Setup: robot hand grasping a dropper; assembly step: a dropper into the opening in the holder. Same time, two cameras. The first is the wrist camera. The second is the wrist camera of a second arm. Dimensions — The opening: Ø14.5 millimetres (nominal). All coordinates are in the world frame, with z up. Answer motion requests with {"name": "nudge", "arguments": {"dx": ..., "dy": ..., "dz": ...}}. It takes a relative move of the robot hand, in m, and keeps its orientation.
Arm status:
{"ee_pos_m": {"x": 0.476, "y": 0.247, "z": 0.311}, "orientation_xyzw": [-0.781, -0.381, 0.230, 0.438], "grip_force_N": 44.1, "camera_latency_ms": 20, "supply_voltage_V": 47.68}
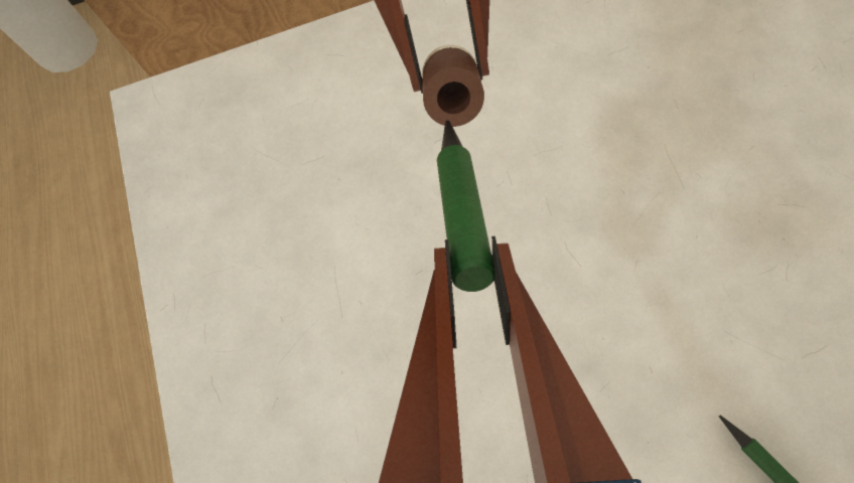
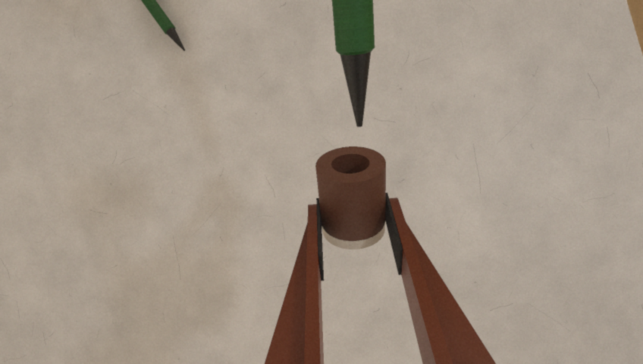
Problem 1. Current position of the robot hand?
{"x": 0.476, "y": 0.247, "z": 0.311}
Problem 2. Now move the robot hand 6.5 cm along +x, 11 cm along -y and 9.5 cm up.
{"name": "nudge", "arguments": {"dx": 0.065, "dy": -0.110, "dz": 0.095}}
